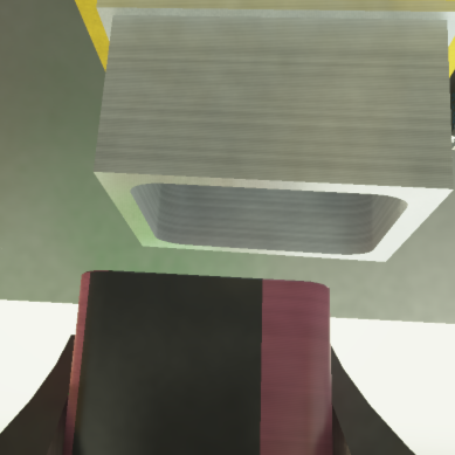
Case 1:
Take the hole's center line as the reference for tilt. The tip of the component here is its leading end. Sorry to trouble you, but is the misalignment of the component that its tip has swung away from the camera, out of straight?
Yes
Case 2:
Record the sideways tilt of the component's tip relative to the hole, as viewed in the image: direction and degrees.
Left, 2°
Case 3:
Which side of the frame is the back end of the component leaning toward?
Right
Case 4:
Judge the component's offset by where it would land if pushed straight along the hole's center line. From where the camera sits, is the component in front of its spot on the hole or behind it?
behind
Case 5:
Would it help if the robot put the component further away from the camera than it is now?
No
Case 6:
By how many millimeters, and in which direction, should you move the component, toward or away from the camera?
9 mm toward the camera
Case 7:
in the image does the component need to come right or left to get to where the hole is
right
